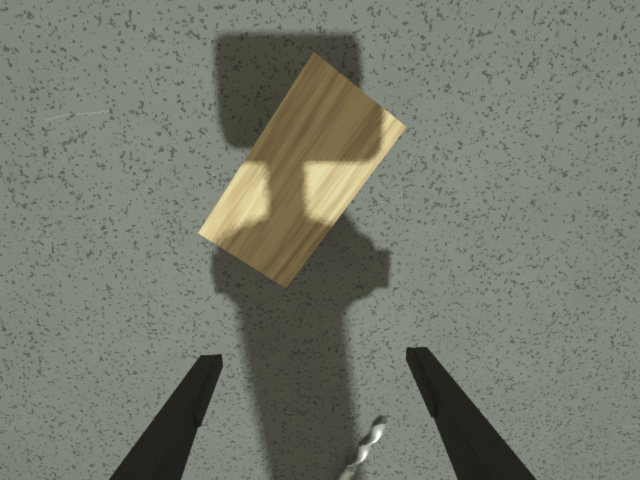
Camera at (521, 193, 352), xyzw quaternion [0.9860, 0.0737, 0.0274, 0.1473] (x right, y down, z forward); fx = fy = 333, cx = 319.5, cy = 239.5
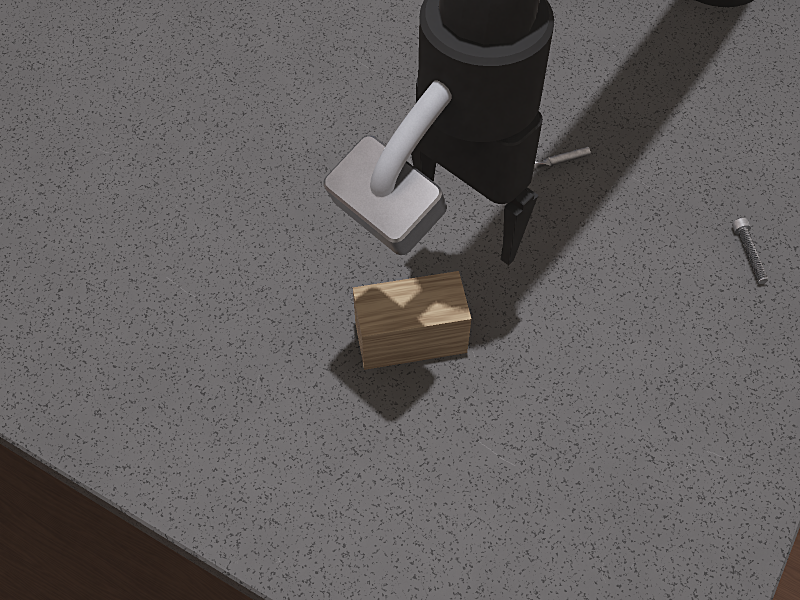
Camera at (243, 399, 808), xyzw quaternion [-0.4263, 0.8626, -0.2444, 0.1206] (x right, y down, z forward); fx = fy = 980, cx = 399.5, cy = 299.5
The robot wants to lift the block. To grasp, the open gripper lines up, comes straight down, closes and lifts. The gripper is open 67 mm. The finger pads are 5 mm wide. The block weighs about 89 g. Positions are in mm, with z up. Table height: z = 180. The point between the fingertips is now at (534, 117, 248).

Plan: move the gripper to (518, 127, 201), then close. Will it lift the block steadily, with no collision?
No

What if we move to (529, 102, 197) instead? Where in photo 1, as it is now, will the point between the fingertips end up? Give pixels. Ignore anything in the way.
(299, 320)

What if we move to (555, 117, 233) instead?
(363, 339)

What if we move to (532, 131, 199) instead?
(312, 270)

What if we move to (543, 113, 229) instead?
(332, 338)

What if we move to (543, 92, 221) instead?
(324, 367)

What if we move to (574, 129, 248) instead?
(428, 341)

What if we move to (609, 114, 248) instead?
(505, 385)
